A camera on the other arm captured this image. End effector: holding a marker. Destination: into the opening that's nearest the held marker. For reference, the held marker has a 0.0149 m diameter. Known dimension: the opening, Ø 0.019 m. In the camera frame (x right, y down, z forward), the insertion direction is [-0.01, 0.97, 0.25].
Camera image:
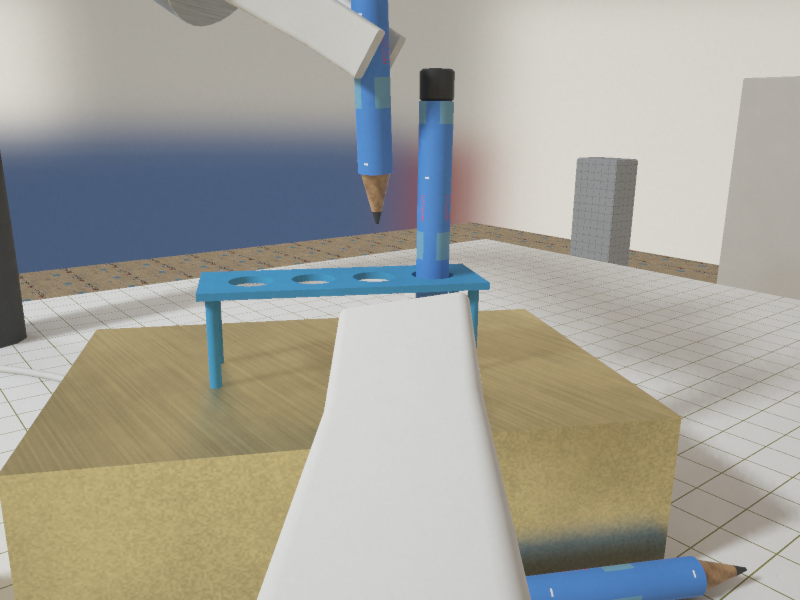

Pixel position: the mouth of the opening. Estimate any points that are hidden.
(374, 276)

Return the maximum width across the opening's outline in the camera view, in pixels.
43 px

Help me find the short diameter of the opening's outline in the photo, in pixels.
9 px

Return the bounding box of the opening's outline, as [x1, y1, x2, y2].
[352, 272, 395, 281]

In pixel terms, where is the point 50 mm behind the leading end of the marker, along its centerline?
(373, 106)

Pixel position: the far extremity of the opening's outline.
(374, 272)

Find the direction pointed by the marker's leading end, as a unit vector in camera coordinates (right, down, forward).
[0.02, 0.94, 0.34]

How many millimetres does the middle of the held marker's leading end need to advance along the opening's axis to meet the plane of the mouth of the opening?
23 mm

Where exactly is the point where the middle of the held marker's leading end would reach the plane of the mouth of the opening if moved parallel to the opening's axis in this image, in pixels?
(377, 274)

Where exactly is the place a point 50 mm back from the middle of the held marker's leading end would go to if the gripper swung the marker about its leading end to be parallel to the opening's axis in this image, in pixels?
(377, 106)

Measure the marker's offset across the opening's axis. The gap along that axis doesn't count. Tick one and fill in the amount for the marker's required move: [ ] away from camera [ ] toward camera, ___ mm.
Toward camera, 3 mm

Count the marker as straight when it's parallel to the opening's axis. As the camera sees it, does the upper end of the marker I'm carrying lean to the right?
No

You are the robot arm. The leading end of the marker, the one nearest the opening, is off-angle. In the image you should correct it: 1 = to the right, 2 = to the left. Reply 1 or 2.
2

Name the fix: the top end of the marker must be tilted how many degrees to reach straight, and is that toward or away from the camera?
5 degrees away from the camera

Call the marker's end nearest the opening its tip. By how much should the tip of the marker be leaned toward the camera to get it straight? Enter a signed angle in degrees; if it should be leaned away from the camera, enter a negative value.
5°
